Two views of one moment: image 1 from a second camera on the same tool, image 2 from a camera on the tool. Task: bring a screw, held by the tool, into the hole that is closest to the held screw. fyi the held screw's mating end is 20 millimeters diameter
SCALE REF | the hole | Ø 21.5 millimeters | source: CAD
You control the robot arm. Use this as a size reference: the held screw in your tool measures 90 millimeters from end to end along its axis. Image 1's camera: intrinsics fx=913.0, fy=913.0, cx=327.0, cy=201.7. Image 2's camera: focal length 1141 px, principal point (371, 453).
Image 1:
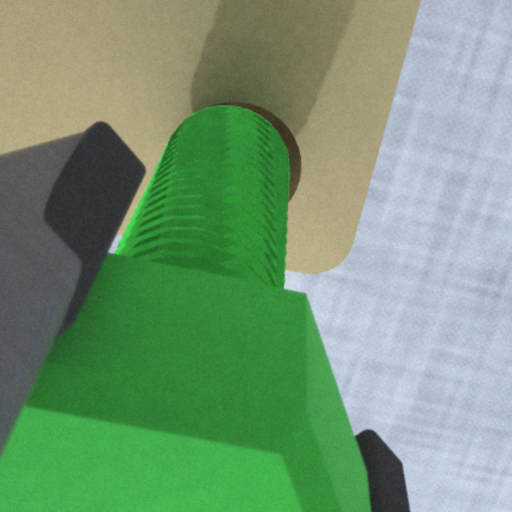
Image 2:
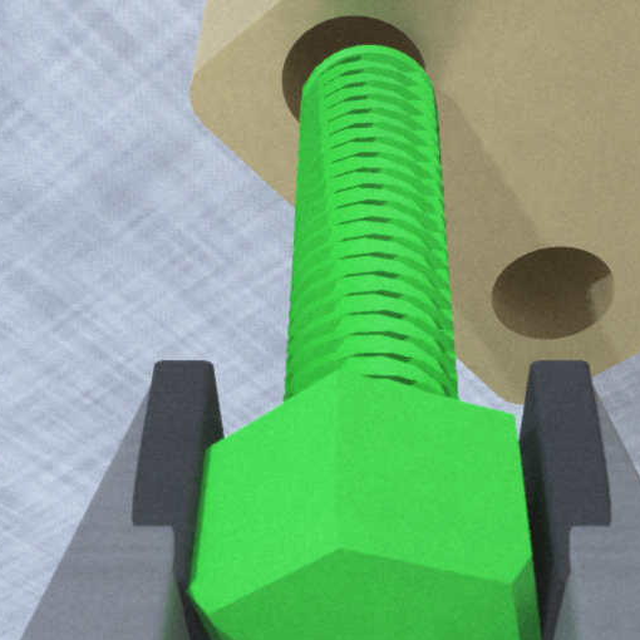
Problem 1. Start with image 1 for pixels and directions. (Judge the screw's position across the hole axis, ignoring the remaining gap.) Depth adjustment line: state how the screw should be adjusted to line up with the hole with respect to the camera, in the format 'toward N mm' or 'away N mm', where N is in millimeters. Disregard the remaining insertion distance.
away 1.7 mm

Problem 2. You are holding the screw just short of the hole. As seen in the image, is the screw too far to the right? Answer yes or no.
No
